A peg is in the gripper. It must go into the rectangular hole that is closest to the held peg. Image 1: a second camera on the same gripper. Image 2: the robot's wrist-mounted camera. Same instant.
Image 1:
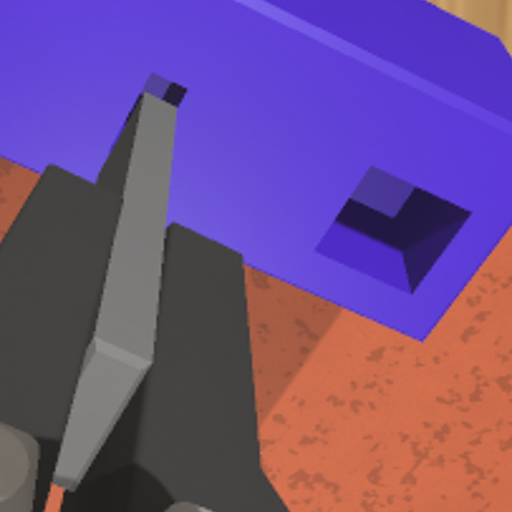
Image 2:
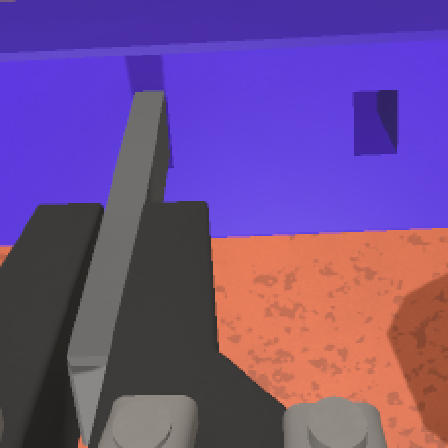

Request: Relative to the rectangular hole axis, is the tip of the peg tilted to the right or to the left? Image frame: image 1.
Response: left

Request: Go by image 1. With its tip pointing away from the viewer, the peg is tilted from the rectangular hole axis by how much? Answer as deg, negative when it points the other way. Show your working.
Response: If it were straight, the peg would be seen about 32° from end-on
It's seen about 25° from end-on
Its back end leans 32 - 25 = 7° toward the viewer, so its tip points away from the viewer
Answer: 7

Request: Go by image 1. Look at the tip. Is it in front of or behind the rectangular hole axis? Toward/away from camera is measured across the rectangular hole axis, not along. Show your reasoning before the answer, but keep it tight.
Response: Image 1: tip at (138, 138), rectangular hole at (148, 120)
Image 2: tip at (153, 122), rectangular hole at (154, 133)
Let g be the gap along the axis, d the offset away from image 1's camera, and s the offset to the right in image 1
s ≈ -0.7 mm
In image 1 it looks 2.7 mm out along the axis: 0.52 g + 0.86 d = 2.7
In image 2 it looks -1.8 mm out along the axis: 0.46 g - 0.76 d + 0.46 s = -1.8
Solving: g = 1.0 mm, d = 2.5 mm
Answer: behind

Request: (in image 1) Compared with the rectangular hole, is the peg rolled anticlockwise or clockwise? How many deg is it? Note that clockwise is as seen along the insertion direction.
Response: 2° clockwise
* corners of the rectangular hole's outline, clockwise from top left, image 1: (151, 72), (188, 89), (144, 166), (108, 150)
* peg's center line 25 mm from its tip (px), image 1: (120, 231)
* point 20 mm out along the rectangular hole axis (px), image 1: (126, 205)
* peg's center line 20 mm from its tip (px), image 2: (139, 195)
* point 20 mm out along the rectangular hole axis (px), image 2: (139, 192)
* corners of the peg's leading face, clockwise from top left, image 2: (139, 92), (162, 91), (166, 151), (145, 151)
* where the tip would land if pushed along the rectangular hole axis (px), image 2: (154, 119)
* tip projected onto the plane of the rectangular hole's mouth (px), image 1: (139, 134)

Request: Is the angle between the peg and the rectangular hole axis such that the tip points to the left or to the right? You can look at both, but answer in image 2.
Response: left
